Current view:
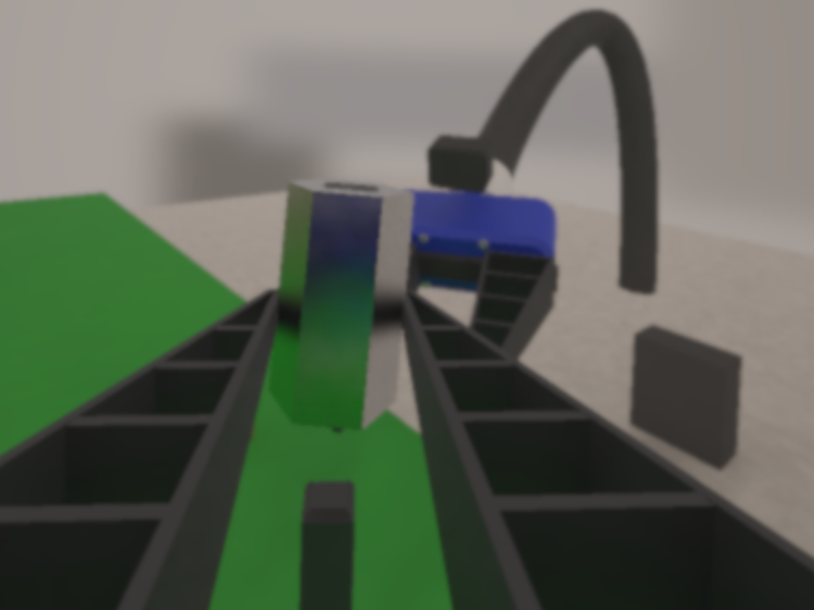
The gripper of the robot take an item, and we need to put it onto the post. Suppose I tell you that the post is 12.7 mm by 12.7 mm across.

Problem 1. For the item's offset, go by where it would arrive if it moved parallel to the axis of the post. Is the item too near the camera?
Yes
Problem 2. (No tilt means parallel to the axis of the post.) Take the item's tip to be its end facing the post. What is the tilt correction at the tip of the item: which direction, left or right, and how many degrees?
Right, 4°
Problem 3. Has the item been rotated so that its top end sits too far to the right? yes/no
yes
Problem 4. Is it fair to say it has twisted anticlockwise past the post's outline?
No
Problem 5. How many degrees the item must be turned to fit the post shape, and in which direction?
4° counterclockwise
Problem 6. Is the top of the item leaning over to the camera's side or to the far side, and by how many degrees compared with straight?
To the far side, 4 degrees.
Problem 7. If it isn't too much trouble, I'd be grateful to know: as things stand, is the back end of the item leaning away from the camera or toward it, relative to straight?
Away
